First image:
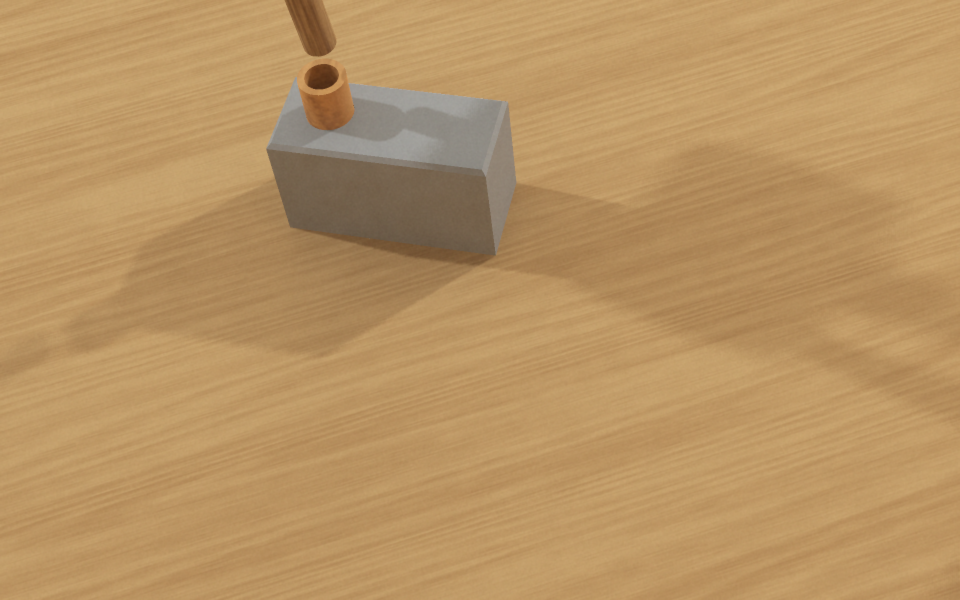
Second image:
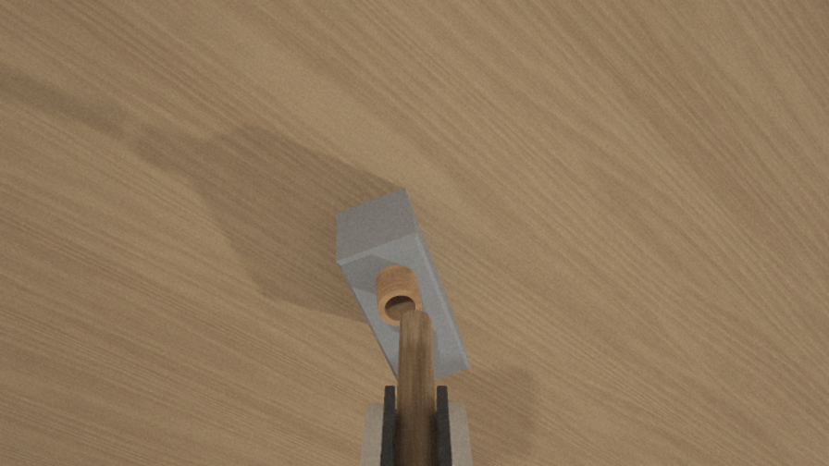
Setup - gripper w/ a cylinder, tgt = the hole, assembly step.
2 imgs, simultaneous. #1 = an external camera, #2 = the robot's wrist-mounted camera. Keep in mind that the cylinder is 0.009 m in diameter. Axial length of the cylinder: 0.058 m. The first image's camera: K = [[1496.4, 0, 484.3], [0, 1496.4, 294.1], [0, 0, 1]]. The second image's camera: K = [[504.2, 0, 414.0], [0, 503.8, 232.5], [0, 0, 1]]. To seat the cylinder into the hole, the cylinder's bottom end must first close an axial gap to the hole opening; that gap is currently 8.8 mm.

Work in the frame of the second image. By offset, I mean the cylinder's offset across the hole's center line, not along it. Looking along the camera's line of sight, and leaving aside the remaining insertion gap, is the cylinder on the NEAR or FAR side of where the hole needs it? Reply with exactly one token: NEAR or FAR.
NEAR

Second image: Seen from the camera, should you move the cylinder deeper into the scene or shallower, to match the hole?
Deeper

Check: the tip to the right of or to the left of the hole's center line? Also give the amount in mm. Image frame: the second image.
3.7 mm right

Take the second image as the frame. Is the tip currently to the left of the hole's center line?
No
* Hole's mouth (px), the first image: [321, 76]
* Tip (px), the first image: [319, 43]
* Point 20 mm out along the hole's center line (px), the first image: [308, 22]
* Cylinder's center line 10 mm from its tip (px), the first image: [310, 18]
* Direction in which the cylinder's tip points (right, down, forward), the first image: [0.14, 0.48, 0.86]
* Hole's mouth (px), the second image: [400, 308]
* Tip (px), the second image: [415, 322]
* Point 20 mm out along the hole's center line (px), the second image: [407, 353]
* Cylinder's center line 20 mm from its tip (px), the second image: [415, 373]
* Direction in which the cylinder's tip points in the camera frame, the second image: [0.00, -0.48, 0.88]
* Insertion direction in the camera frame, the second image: [-0.12, -0.47, 0.87]
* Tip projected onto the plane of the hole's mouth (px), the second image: [411, 304]
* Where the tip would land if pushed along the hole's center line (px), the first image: [325, 66]
